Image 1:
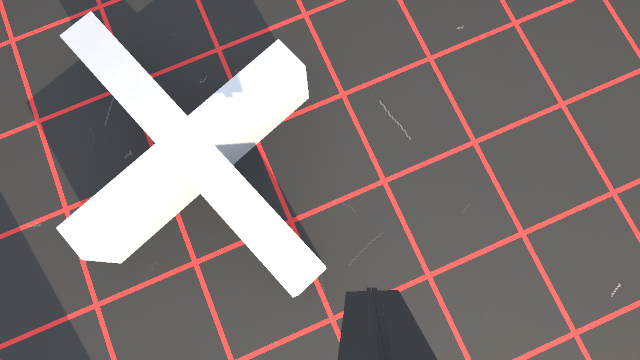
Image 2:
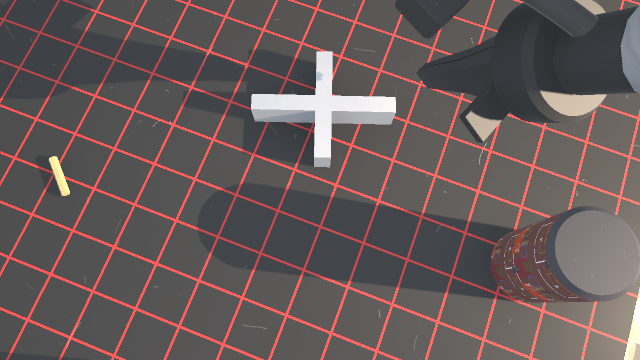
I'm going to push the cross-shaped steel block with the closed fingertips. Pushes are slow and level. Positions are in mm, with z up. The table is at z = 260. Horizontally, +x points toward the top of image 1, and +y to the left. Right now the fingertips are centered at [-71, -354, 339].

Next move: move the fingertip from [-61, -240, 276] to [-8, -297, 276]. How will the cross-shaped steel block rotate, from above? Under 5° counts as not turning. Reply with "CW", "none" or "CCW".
none
